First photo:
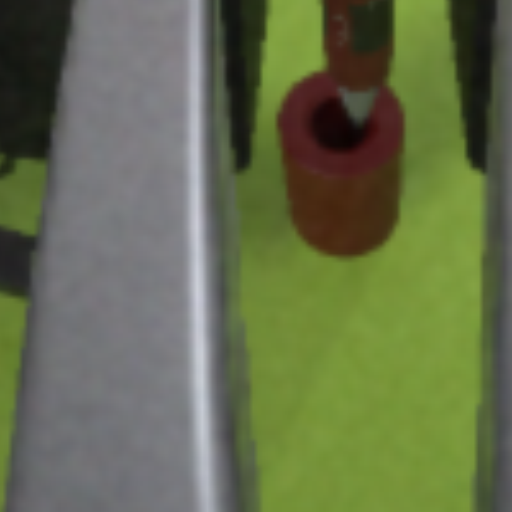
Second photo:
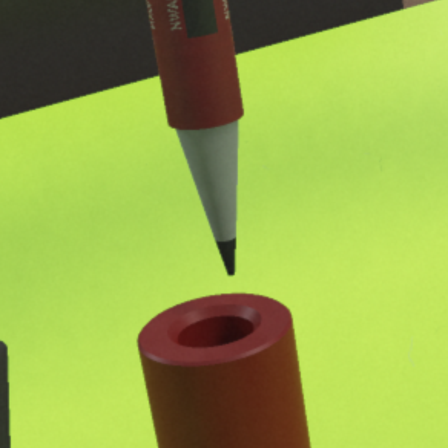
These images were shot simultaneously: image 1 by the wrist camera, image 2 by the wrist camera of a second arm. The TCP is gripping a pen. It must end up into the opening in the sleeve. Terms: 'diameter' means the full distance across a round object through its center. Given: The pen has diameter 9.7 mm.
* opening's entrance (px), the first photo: (340, 120)
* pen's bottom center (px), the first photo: (359, 125)
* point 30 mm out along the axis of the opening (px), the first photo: (337, 31)
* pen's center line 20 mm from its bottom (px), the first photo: (358, 68)
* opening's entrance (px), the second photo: (214, 325)
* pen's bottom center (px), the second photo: (231, 274)
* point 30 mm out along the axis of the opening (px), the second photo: (177, 106)
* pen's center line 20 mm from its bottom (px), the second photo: (208, 131)
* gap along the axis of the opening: 5.4 mm
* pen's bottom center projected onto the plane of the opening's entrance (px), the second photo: (237, 310)
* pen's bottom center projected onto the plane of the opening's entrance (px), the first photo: (359, 139)

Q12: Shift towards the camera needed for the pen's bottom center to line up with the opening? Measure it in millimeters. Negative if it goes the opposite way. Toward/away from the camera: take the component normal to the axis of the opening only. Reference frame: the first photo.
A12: -3.6

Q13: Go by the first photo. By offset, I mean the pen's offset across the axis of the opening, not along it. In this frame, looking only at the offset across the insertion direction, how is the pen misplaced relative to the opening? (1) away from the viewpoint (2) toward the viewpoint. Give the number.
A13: 2

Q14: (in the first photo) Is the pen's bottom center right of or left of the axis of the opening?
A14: right

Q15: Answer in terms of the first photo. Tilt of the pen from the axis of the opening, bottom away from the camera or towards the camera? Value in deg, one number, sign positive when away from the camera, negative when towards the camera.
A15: 0

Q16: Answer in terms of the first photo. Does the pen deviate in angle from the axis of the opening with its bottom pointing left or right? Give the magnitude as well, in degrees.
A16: 0°

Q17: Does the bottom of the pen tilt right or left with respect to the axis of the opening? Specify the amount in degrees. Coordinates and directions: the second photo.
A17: 0°
